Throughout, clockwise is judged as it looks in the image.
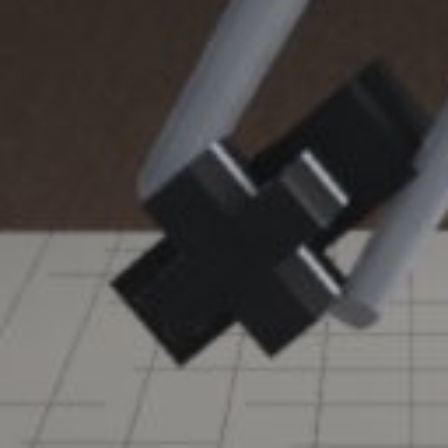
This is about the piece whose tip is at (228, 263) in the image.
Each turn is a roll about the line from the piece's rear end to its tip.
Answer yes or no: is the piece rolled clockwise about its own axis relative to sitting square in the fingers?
yes
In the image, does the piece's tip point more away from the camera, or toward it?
toward
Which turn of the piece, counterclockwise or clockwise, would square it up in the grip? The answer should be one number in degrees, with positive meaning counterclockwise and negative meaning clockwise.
21
